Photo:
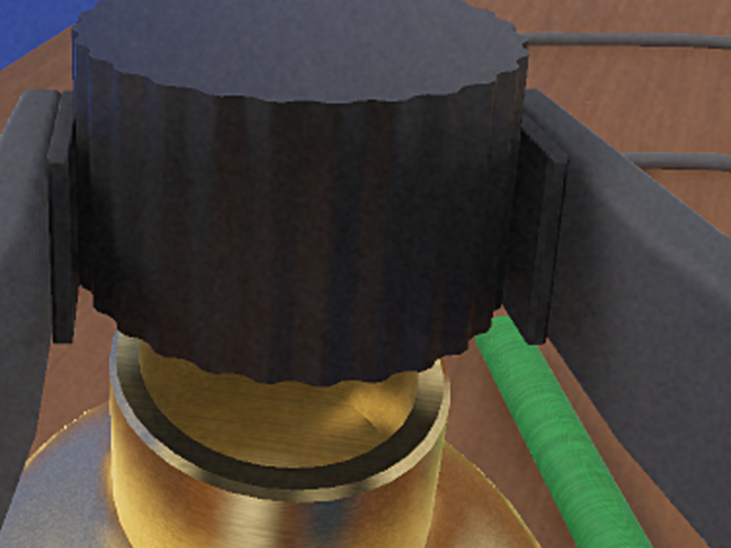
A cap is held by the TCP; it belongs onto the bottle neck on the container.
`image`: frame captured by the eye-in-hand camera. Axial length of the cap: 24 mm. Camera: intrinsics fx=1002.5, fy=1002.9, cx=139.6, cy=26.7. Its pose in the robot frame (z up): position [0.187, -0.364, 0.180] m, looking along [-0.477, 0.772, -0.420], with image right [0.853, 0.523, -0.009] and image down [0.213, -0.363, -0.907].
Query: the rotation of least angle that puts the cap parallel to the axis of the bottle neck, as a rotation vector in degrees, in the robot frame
[8, 4, 0]

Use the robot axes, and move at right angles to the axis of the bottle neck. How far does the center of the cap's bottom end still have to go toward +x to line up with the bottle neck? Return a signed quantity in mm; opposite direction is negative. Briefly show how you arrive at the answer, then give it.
Move to the right ≈ -0.1 mm, along [0.93, 0.37, 0.00]
Move further from the camera ≈ 0.1 mm, along [-0.37, 0.93, 0.00]
x: -0.1 × 0.93 + 0.1 × -0.37 = -0.1 mm
=> -0.1

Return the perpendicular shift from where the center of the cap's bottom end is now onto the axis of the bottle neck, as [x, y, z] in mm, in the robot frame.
[-0.1, 0.0, 0.0]

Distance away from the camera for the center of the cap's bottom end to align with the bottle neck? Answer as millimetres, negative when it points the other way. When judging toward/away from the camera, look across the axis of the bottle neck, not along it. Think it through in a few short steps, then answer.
Leading end at (283, 258), bottle neck at (276, 355)
Gap along the axis ≈ 12.5 mm
Pushed straight on, it lands at (277, 355)
Its miss has a component of 0.6 px nearer to the camera
Scale that way ≈ 6.86 px/mm
Offset = 0.6 / 6.86 = 0.1 mm
=> 0.1

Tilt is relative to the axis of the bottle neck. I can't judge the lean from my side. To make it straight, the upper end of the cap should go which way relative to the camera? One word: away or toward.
toward

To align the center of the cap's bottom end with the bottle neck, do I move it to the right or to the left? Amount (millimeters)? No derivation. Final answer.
0.1 mm left
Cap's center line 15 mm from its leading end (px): (289, 115)
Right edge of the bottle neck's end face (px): (442, 373)
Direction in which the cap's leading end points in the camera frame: [0.00, 0.96, 0.28]
